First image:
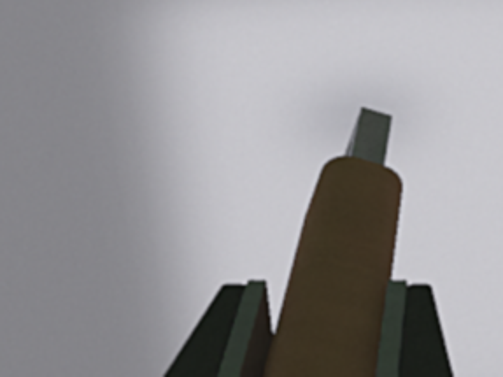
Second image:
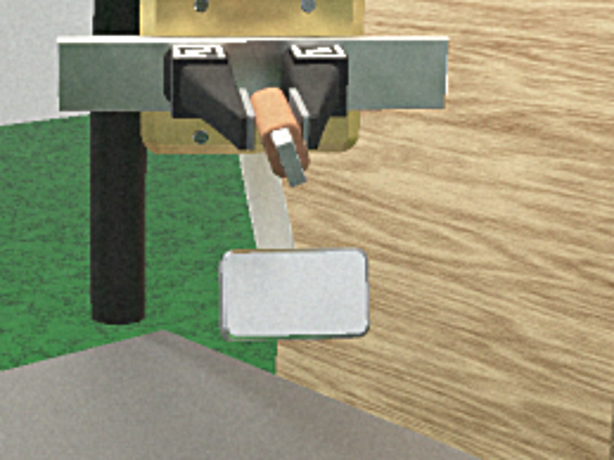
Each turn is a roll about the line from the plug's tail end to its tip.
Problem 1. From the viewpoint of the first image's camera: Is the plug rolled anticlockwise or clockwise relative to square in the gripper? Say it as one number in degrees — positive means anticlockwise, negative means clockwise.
-20
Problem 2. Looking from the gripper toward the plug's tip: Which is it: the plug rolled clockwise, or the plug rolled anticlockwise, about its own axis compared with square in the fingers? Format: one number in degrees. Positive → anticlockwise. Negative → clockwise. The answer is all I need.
-20
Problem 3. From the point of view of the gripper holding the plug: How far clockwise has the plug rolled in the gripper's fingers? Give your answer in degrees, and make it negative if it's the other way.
+20
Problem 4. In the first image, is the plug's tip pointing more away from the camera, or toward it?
Away
